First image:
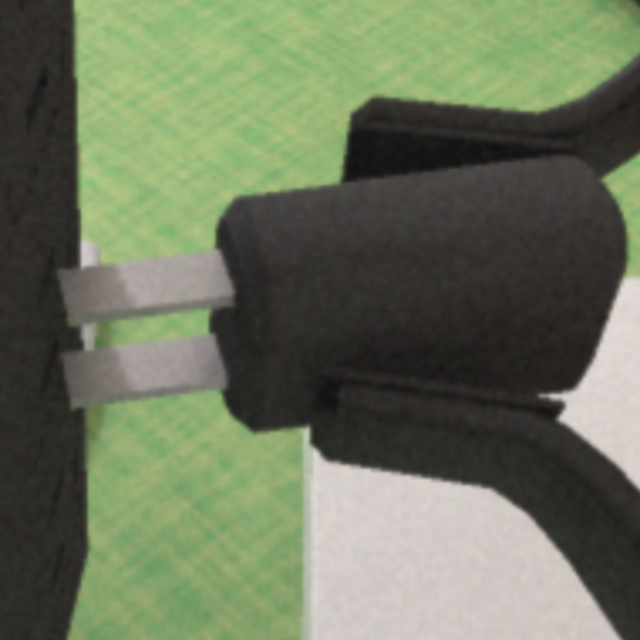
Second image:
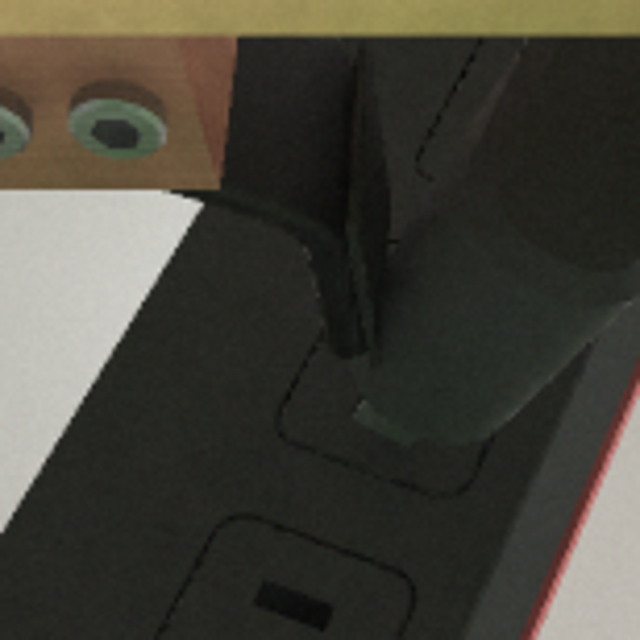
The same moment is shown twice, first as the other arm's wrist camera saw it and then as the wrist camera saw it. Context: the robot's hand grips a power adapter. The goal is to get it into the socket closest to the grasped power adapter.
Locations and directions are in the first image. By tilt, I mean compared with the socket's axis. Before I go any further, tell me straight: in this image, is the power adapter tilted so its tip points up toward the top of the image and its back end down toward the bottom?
No
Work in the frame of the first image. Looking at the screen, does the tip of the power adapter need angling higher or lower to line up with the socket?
Higher
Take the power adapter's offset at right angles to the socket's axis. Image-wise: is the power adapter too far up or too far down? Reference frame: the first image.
Too far down
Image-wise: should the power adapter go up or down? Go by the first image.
Up
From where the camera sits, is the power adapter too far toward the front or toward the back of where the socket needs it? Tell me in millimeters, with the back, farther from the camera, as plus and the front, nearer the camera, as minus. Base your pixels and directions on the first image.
+1.9 mm
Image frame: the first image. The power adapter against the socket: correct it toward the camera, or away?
toward the camera
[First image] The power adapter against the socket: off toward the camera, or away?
away
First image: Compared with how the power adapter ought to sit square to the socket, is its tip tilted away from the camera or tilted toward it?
Toward it
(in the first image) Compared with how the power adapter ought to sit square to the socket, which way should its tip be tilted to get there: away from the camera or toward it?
Away from the camera
